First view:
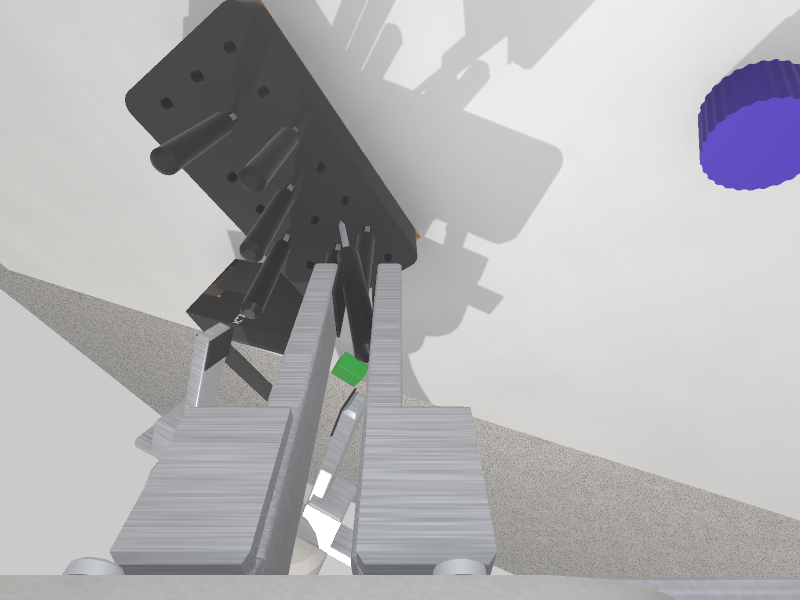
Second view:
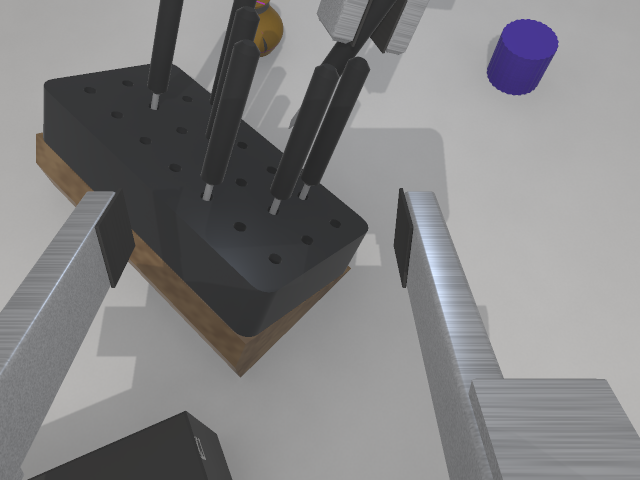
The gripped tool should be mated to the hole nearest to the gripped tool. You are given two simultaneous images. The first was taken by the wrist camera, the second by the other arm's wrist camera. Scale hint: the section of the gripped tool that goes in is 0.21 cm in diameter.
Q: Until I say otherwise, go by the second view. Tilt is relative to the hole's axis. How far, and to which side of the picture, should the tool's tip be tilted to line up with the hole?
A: 14° to the right
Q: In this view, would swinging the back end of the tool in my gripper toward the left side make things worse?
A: No
